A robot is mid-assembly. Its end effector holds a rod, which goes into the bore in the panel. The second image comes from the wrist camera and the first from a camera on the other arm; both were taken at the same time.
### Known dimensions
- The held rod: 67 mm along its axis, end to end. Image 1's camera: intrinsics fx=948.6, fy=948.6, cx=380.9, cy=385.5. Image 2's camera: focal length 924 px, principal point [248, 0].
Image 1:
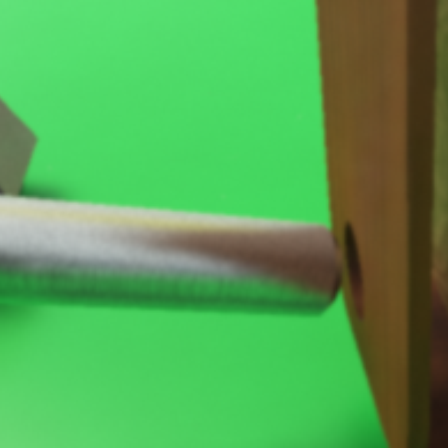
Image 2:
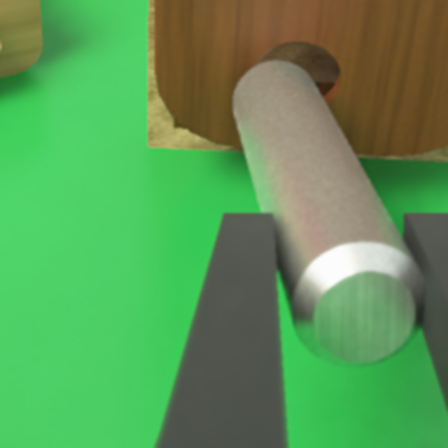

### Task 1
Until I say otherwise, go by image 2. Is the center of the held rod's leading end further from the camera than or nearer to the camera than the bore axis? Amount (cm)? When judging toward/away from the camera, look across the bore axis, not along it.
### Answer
0.15 cm further
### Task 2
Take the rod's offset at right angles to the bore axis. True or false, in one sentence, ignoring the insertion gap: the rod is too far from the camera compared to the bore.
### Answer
True, it is too far from the camera.
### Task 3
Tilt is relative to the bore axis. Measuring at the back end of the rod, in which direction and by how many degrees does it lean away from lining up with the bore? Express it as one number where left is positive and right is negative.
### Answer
-8°
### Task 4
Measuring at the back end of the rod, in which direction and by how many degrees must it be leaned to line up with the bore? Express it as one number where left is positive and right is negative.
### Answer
+8°
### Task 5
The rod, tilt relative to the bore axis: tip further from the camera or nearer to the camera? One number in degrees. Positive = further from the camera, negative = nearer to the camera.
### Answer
17
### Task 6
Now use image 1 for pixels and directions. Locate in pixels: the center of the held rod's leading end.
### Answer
[330, 271]
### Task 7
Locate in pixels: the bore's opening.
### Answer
[354, 271]
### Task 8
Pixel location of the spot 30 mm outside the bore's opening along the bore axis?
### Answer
[158, 299]
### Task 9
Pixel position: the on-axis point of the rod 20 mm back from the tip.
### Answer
[206, 263]
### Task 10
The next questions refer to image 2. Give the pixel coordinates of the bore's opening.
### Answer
[296, 78]
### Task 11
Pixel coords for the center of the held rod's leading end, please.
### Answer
[273, 97]
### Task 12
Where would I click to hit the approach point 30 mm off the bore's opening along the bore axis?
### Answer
[304, 198]
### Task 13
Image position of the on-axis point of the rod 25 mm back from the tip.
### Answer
[297, 155]
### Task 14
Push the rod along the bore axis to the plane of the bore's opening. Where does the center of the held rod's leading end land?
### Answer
[273, 87]
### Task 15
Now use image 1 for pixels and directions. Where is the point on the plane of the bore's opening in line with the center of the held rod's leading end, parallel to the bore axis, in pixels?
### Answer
[350, 268]
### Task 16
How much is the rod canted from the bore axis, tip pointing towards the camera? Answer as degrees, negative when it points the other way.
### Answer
-15
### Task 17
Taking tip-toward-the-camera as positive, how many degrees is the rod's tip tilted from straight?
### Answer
-15 degrees
